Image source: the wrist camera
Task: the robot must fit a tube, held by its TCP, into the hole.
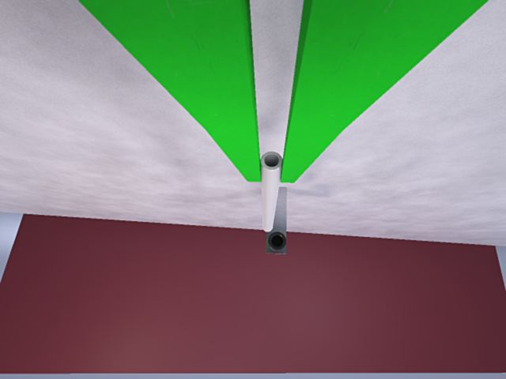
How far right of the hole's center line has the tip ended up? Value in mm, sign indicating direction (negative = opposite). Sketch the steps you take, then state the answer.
Tip at (267, 226), hole at (277, 240)
Gap along the axis ≈ 3.7 mm
Pushed straight in, it lands at (267, 227)
Its miss has a component of 9.3 px left
Scale that way ≈ 1.0 px/mm
Offset = 9.3 / 1.0 = 9.3 mm
Answer: -9.3
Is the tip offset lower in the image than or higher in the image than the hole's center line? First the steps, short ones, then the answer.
Tip at (267, 226), hole at (277, 240)
Gap along the axis ≈ 3.7 mm
Pushed straight in, it lands at (267, 227)
Its miss has a component of 13.4 px up in the image
Scale that way ≈ 1.0 px/mm
Offset = 13.4 / 1.0 = 13.4 mm
Answer: Higher
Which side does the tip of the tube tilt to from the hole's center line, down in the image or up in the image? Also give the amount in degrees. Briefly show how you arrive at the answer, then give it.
Tip at (267, 226)
50 mm back along its center line: (268, 212)
If it were straight, that would be at (267, 217)
The difference has a component of 5.1 px up in the image
At about 1.25 px/mm, that's 5.1 / 1.25 = 4.1 mm
Its tail end leans asin(4.1 / 50) = 5° that way, so its tip points down in the image
Answer: 5° down
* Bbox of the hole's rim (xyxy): [271, 234, 283, 246]
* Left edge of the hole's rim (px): (271, 240)
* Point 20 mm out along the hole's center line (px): (278, 238)
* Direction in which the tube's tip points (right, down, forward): [0.04, 0.35, 0.93]
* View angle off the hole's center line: 5°
